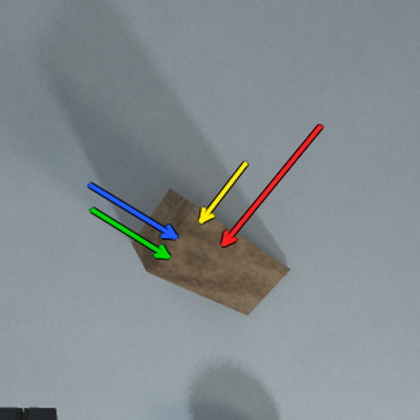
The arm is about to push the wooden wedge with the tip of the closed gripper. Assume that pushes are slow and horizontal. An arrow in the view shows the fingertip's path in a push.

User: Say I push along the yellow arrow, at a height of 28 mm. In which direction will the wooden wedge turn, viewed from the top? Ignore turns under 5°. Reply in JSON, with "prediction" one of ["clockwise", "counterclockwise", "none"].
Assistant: {"prediction": "counterclockwise"}
